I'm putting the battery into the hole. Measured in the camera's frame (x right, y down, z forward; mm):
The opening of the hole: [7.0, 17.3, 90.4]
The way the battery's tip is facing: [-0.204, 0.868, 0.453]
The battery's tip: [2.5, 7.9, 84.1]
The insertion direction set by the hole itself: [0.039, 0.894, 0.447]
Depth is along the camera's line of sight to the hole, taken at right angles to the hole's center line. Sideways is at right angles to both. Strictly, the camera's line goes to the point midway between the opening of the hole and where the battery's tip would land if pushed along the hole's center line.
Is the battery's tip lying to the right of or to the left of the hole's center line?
Left

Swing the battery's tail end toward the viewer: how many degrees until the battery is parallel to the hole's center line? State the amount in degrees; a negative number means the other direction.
0

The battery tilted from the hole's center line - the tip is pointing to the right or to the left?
Left

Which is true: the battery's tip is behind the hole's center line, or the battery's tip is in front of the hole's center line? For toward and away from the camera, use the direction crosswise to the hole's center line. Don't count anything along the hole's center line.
In front
